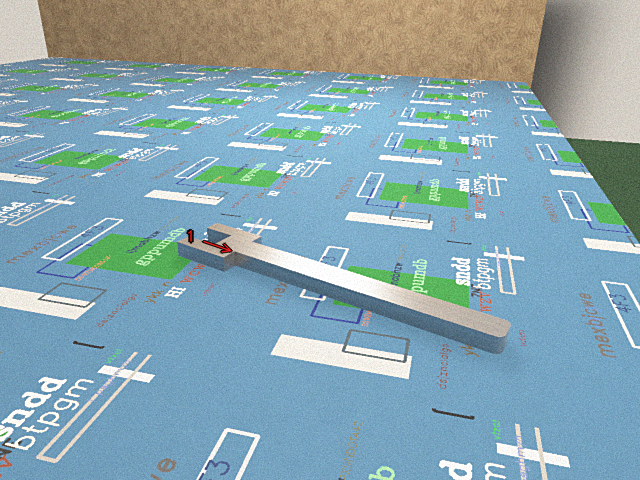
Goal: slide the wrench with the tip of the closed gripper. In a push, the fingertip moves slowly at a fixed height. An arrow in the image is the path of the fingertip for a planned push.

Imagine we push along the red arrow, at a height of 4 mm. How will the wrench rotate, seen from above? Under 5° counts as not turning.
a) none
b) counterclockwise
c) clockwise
a
